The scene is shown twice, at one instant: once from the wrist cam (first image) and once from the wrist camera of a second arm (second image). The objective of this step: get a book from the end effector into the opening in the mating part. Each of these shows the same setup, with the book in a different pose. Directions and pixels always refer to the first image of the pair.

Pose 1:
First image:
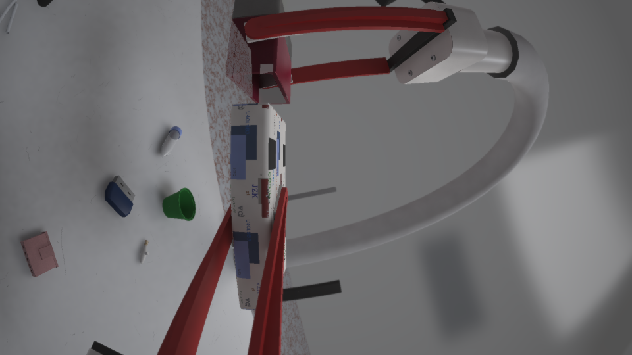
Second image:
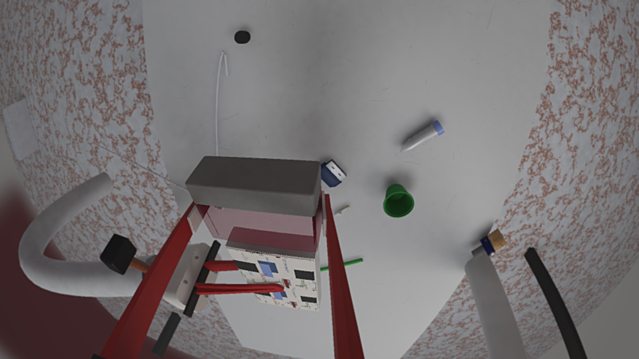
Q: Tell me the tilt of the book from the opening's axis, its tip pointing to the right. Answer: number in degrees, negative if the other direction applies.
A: 0
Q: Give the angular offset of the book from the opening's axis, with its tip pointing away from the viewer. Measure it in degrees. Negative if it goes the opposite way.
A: 0
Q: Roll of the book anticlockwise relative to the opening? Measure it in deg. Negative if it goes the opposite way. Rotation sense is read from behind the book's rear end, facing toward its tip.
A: 0
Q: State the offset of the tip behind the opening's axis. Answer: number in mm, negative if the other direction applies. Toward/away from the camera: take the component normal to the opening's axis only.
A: 0.0
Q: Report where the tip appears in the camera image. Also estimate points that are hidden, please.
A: (263, 114)
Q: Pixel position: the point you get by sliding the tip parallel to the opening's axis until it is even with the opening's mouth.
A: (264, 91)

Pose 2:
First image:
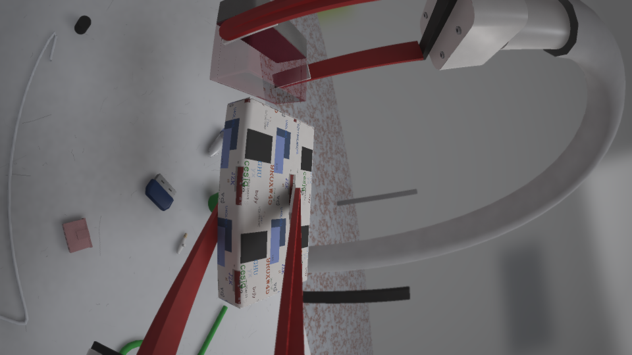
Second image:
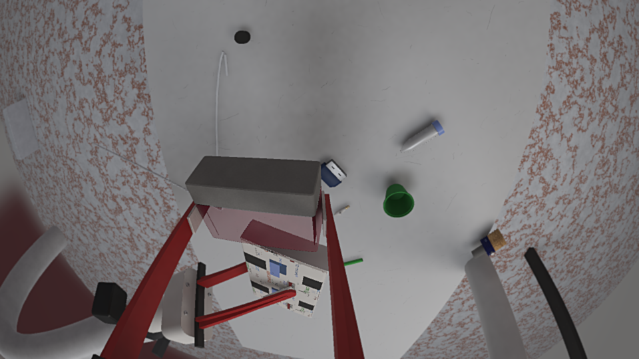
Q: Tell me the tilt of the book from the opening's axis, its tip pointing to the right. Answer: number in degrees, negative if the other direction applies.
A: 4
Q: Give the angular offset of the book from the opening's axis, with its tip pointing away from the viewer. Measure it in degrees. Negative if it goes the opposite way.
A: 8
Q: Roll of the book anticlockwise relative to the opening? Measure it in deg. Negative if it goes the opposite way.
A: 11
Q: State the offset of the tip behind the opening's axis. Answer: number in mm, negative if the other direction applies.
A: 11.0
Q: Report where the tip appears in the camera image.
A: (275, 116)
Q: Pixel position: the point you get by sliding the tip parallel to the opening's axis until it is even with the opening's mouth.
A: (275, 95)

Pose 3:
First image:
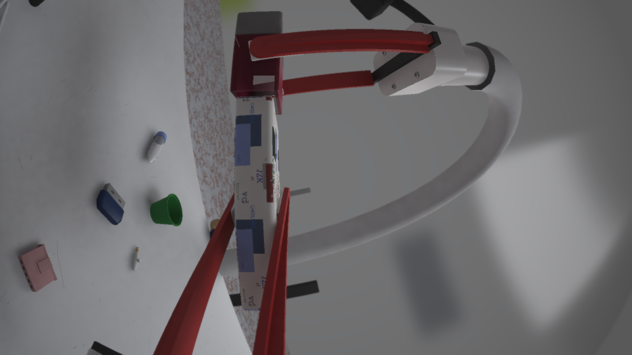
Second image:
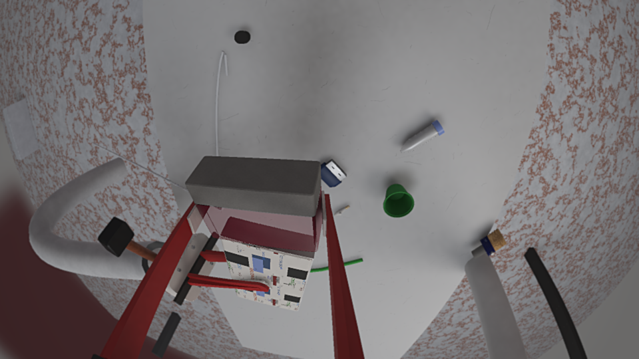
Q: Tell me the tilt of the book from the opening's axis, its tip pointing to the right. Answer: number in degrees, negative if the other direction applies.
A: -1
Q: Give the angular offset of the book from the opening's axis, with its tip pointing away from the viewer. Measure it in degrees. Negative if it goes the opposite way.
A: 11
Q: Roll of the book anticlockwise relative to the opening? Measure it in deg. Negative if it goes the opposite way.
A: 0
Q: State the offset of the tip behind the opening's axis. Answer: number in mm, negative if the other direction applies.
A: 0.0
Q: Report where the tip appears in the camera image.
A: (260, 117)
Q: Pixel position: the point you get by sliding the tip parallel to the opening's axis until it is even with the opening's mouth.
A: (261, 105)
